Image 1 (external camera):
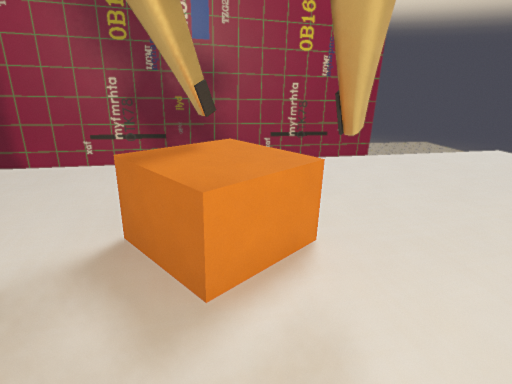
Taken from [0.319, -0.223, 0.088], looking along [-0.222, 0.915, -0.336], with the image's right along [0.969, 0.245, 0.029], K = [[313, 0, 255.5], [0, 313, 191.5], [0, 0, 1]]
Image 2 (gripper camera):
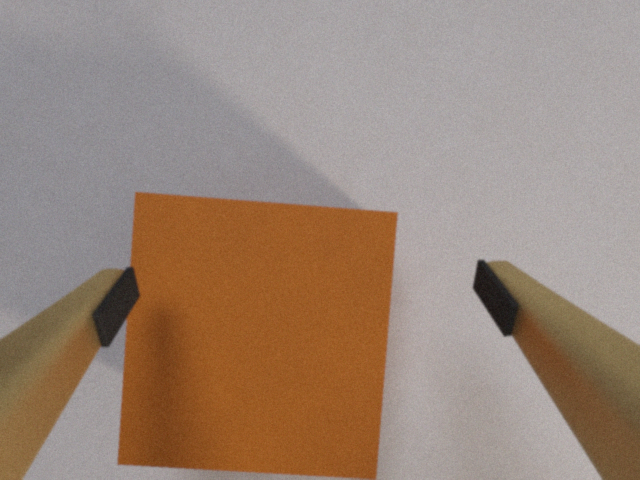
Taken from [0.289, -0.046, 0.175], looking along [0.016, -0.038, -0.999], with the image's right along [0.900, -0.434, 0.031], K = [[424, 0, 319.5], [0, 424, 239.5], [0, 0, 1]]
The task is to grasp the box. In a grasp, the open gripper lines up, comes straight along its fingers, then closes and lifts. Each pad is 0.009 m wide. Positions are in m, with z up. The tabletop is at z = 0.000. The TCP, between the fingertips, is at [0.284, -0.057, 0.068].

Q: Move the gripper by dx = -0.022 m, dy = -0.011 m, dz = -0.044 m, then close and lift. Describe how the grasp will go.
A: It's held firmly, and lifts cleanly.
